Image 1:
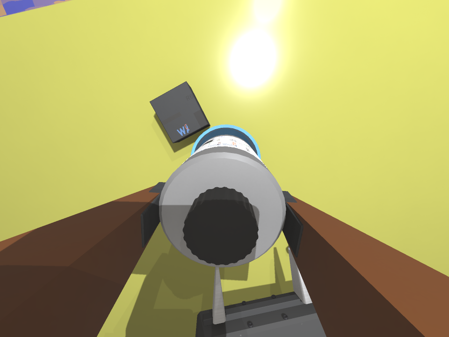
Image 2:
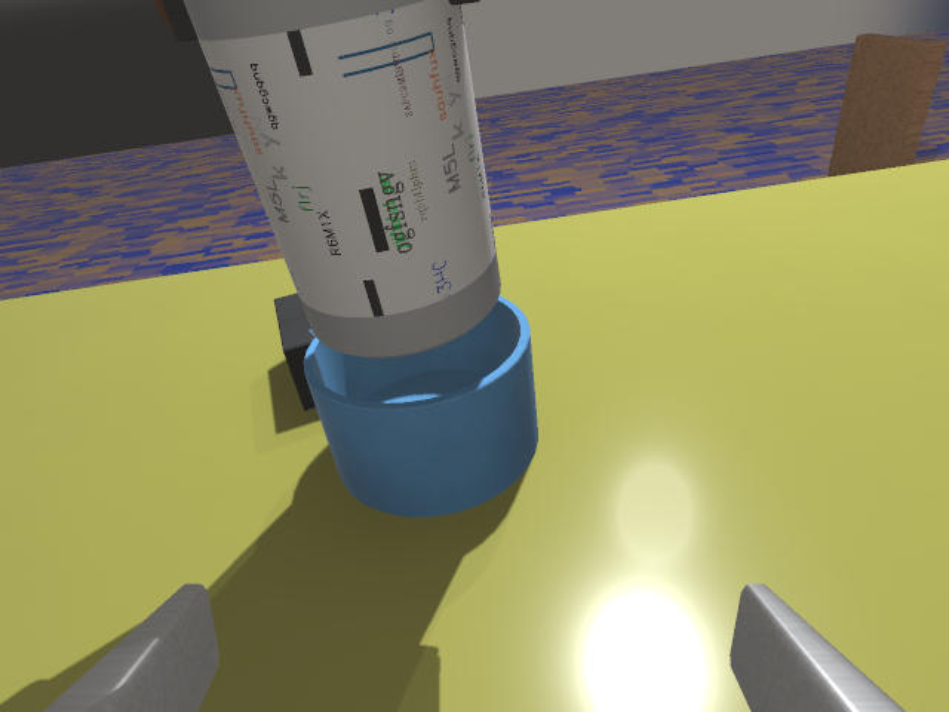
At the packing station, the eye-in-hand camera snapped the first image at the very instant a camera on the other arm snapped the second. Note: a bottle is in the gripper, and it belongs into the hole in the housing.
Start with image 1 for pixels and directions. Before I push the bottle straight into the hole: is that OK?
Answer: No. Tilt the bottle's back end 4 degrees toward the top of the picture, pivoting on its leading end. Then guide it straight in.
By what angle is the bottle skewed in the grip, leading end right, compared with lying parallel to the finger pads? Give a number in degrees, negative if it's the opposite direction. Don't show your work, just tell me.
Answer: 1
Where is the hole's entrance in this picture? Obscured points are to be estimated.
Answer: (225, 160)
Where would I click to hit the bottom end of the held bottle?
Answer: (225, 165)
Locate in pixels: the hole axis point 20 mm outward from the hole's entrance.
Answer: (225, 163)
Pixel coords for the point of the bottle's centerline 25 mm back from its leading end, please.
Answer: (225, 172)
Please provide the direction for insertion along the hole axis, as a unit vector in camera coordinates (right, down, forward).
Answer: [-0.01, -0.19, 0.98]
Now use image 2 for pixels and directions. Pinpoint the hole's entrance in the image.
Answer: (416, 338)
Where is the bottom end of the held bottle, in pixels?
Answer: (407, 303)
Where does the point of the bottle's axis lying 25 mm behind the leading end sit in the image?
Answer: (386, 224)
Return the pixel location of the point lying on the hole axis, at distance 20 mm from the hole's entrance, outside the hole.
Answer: (404, 279)
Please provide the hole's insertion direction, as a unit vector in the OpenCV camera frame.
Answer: [0.12, 0.83, 0.55]
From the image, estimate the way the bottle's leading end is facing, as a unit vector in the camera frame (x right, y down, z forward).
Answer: [0.15, 0.79, 0.60]
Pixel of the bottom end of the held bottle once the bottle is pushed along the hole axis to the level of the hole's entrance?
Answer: (415, 341)
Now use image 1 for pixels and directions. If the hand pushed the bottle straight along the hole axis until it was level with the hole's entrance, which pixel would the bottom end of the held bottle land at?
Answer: (225, 162)
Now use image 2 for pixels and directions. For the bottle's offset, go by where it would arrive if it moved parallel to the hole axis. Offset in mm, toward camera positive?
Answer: 2 mm
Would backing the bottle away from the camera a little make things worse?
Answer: No
